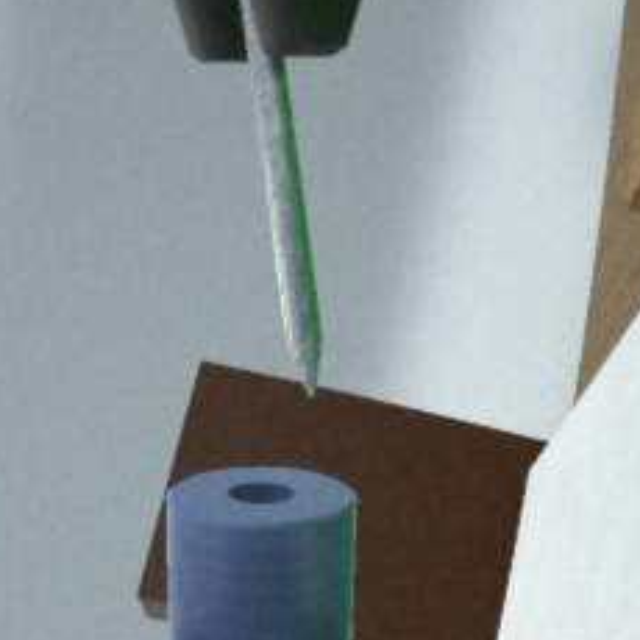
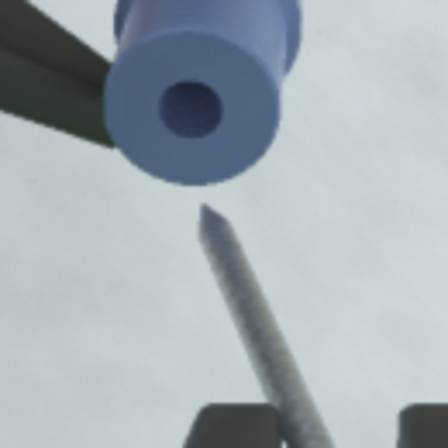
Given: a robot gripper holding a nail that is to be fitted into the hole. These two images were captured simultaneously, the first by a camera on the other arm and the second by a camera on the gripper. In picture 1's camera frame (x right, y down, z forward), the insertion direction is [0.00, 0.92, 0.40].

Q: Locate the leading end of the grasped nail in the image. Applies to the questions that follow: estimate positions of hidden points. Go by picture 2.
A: [203, 205]

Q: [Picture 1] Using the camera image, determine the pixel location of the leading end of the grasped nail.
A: [311, 396]

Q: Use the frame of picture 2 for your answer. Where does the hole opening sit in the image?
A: [190, 109]

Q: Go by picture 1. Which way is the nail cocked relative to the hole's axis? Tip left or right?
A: right

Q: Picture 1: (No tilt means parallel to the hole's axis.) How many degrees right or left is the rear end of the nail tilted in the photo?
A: 8° left.

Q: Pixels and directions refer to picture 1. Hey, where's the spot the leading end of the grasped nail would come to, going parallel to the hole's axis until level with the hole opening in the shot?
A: [310, 479]

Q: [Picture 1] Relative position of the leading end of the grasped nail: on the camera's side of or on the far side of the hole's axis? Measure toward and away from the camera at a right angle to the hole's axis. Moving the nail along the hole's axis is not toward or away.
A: far side

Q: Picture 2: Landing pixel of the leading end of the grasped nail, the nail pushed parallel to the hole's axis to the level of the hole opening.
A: [210, 165]

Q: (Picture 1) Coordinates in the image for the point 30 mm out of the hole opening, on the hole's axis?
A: [263, 138]

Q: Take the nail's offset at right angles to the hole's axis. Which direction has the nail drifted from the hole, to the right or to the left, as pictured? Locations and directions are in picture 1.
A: It has drifted to the right.

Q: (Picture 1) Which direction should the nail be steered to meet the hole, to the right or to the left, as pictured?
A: It should be steered to the left.

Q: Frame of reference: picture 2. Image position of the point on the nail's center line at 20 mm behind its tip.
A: [258, 330]

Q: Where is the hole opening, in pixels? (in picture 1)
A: [261, 492]

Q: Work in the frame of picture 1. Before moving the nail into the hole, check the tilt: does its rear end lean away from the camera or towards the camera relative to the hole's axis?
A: away

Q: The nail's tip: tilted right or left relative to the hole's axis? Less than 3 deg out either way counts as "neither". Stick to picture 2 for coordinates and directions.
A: left

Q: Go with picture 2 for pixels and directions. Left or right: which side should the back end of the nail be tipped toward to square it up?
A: Left

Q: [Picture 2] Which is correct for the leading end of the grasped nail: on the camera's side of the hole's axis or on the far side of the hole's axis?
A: far side
